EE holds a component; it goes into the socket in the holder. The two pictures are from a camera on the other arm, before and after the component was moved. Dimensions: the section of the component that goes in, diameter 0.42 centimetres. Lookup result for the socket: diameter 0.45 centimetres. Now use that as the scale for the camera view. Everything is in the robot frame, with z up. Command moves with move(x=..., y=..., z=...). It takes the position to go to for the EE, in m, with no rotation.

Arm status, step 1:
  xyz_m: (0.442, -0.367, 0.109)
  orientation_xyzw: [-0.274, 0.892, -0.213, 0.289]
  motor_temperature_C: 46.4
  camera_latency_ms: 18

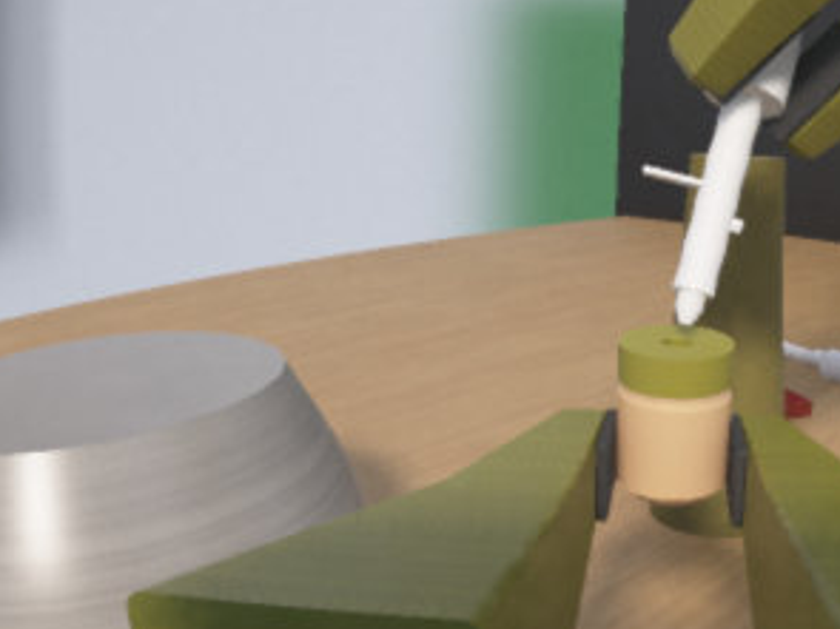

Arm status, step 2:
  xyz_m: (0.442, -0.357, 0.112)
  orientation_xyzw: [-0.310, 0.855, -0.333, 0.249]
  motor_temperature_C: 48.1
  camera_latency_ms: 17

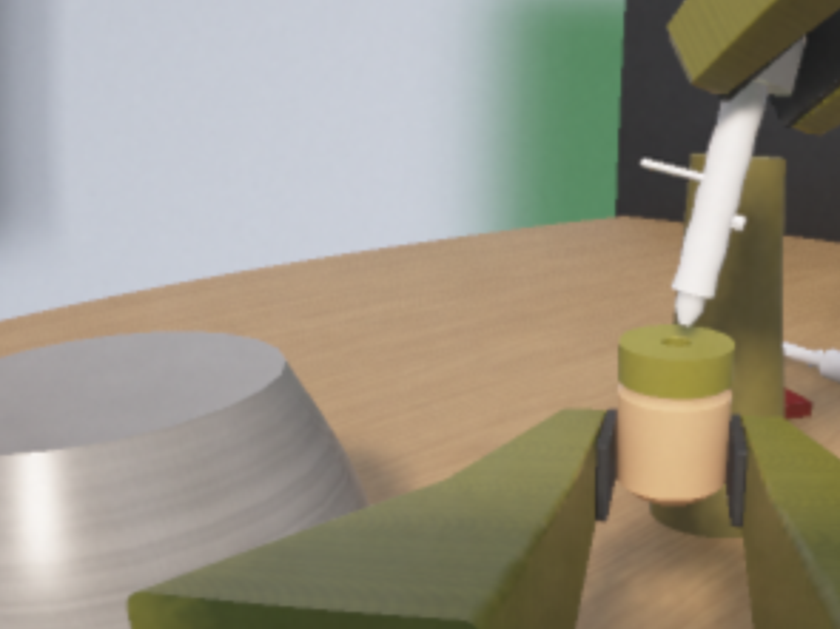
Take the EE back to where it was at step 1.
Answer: move(x=0.442, y=-0.367, z=0.109)
